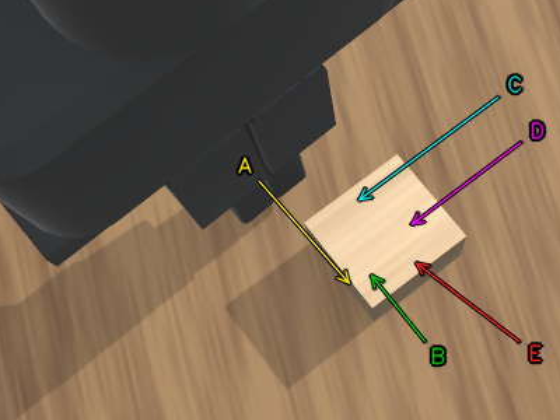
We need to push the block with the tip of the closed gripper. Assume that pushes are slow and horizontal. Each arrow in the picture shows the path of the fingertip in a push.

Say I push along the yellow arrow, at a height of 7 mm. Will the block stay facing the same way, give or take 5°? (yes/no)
no
